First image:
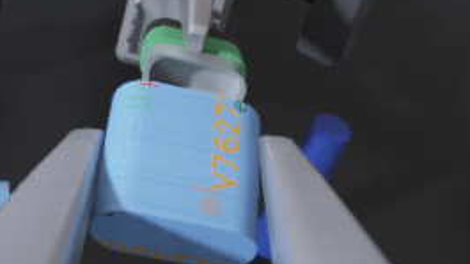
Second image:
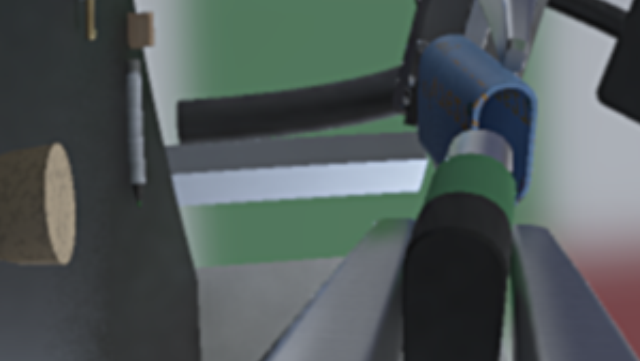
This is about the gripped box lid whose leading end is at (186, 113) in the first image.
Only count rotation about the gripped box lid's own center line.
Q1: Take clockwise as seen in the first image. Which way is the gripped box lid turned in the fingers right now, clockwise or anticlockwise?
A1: clockwise
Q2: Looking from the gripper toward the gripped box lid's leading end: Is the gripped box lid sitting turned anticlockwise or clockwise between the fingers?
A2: clockwise
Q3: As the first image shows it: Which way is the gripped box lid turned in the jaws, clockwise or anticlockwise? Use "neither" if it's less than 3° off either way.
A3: clockwise
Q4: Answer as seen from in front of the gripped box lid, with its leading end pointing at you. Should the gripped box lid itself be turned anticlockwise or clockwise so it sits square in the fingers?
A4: clockwise
